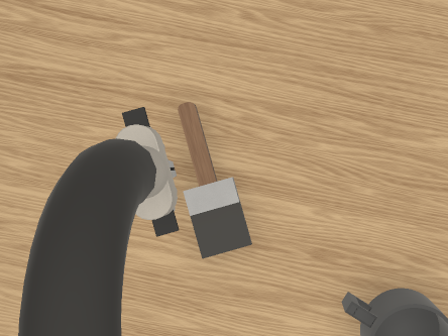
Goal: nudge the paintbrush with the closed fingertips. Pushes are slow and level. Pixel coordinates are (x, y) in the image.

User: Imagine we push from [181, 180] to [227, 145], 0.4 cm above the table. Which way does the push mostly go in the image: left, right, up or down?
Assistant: right

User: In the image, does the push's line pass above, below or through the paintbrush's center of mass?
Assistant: Above it

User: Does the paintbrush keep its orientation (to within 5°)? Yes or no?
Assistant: No
